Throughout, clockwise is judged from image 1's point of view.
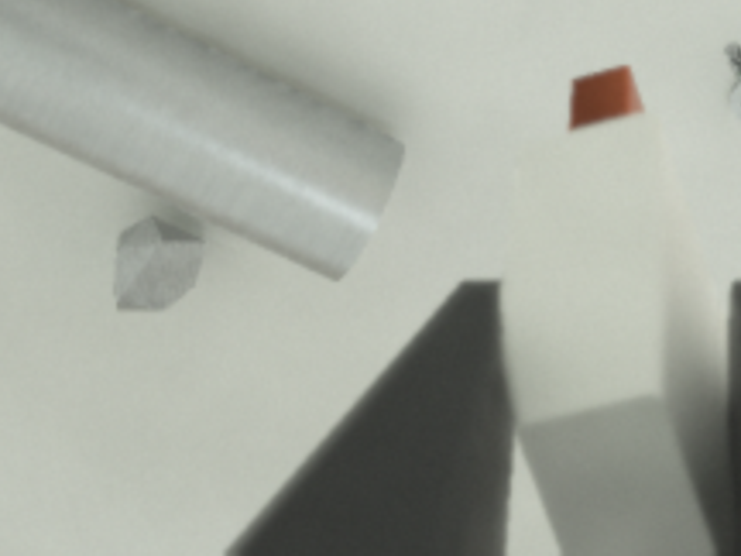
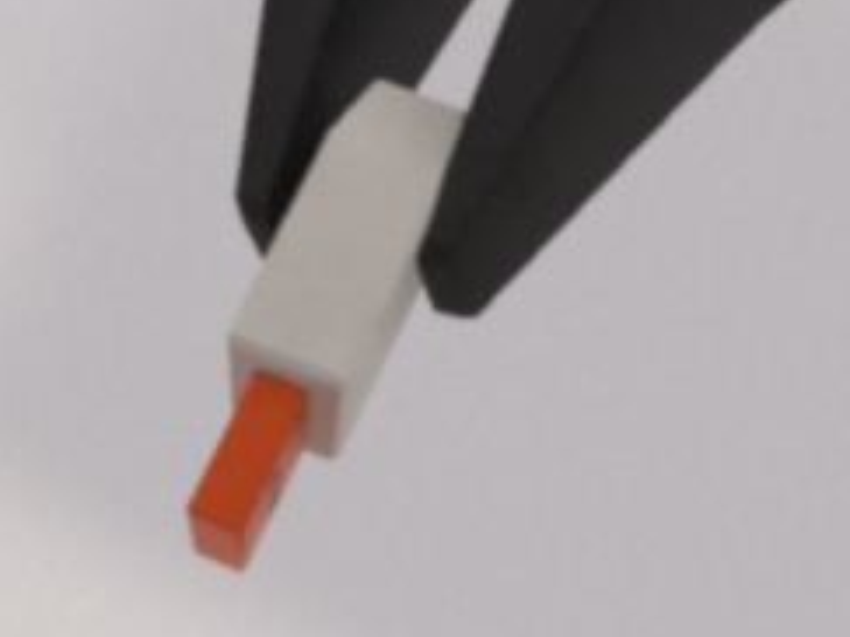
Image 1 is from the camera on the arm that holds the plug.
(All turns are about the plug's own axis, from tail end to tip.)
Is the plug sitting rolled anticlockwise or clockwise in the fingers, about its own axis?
Anticlockwise
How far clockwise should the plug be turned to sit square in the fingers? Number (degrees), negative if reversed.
17
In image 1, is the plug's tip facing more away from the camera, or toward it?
Away
